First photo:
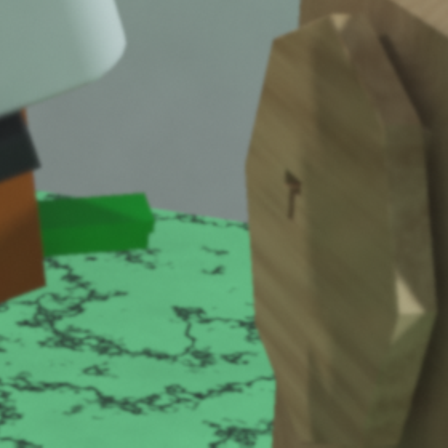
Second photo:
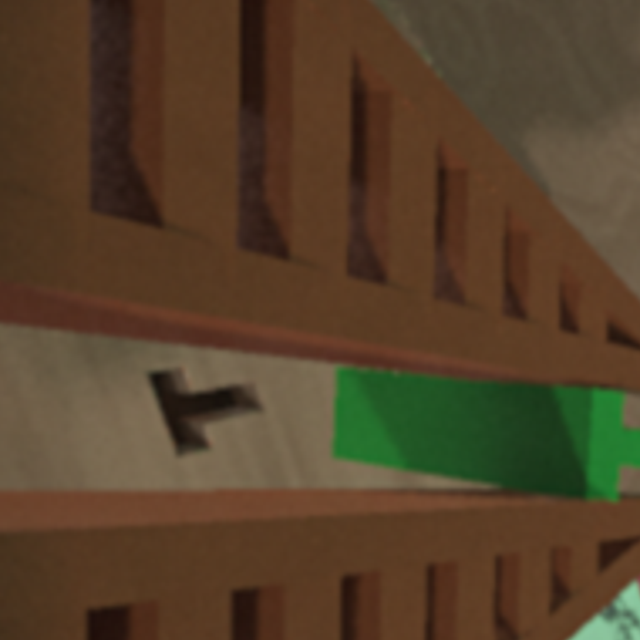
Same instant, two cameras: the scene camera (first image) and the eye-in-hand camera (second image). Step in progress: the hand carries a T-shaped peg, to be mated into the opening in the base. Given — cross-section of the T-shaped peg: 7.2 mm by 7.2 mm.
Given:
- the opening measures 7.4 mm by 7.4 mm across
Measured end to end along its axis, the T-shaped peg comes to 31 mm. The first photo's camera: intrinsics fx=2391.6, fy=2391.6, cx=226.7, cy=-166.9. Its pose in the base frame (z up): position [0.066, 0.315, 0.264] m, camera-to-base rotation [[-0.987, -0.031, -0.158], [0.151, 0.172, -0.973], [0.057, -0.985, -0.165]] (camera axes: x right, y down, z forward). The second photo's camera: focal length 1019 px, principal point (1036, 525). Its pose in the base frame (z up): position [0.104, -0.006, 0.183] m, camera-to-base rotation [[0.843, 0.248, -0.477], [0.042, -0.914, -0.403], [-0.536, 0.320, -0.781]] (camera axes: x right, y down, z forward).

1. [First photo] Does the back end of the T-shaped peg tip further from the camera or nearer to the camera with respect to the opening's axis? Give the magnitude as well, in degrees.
3 degrees further
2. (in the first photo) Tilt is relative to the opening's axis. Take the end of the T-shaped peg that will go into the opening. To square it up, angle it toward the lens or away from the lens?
Away from the lens
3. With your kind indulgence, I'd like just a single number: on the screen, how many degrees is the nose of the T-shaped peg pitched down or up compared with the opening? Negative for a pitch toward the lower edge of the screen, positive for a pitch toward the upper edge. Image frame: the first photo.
+2°
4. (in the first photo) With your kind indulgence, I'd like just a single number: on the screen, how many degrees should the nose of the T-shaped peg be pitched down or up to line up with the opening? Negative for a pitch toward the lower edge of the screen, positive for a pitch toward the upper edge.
-2°
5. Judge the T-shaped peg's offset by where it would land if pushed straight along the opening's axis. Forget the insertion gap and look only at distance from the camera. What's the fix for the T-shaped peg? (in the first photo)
Move it toward the camera.
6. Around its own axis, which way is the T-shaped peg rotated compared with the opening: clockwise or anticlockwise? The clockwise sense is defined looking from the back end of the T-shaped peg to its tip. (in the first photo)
Clockwise
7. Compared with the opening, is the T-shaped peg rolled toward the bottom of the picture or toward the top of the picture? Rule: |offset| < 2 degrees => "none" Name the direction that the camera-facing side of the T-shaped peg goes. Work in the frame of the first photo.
Down
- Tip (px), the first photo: (148, 225)
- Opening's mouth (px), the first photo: (291, 198)
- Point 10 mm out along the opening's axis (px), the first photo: (230, 201)
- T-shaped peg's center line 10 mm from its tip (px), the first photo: (84, 230)
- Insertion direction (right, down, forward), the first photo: [0.95, 0.00, 0.31]
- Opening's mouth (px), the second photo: (212, 404)
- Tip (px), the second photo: (382, 415)
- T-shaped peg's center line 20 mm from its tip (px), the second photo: (536, 435)
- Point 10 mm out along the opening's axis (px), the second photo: (260, 409)
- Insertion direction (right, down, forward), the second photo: [-0.84, -0.10, 0.53]
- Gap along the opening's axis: 22.9 mm
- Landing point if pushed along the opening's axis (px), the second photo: (260, 404)
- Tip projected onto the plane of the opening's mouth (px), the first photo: (288, 218)
